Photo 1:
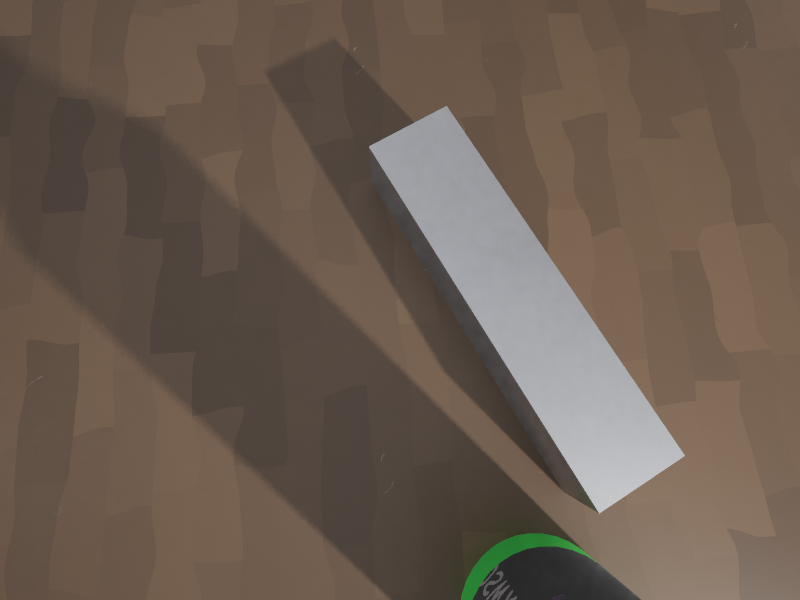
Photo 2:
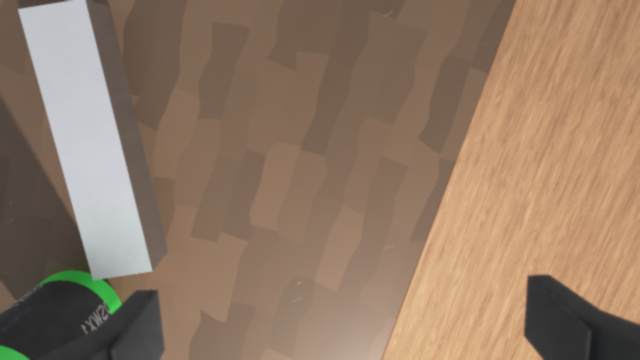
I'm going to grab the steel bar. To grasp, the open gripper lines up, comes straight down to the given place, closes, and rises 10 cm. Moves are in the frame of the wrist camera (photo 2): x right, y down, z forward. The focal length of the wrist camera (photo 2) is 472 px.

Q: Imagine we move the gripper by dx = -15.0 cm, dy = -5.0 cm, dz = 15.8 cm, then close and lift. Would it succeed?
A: Yes

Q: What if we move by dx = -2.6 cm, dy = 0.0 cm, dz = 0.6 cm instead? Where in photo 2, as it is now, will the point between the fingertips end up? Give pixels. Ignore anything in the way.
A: (247, 306)
